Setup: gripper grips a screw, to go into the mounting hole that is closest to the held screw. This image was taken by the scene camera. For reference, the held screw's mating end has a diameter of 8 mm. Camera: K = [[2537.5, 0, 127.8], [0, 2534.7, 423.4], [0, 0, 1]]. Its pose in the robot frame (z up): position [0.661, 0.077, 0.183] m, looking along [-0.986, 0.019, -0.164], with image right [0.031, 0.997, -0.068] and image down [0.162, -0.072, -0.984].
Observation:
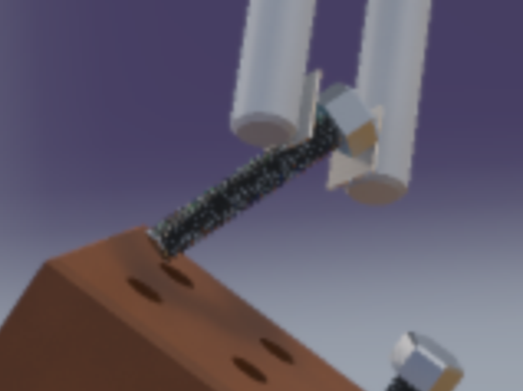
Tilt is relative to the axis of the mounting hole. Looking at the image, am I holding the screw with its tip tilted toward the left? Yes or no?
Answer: Yes
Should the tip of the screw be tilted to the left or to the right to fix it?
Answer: The tip should be tilted to the right.
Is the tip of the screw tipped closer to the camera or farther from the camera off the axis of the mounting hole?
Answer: closer
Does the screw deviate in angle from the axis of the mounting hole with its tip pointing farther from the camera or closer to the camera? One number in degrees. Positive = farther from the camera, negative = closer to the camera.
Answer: -24
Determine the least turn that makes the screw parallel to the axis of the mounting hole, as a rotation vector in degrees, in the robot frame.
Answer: [23, 14, -16]
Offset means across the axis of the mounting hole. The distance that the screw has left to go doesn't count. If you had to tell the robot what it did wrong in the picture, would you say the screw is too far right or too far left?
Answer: I'd say it's too far left.
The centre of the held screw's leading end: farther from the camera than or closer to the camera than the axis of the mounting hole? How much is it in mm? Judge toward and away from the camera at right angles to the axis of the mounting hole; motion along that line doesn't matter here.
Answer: Can't tell exactly from this view: probably between 4.0 mm farther and 14.0 mm farther. A closer look or another angle would help.
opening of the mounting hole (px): (144, 290)
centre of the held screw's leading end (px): (156, 247)
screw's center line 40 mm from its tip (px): (324, 134)
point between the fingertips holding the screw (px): (319, 164)
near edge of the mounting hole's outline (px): (141, 295)
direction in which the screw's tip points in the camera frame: [-0.82, 0.56, -0.11]
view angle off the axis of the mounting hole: 75 degrees
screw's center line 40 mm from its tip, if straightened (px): (273, 78)
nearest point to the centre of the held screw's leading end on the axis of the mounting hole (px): (164, 261)
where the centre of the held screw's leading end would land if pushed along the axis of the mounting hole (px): (137, 275)
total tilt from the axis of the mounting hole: 32 degrees
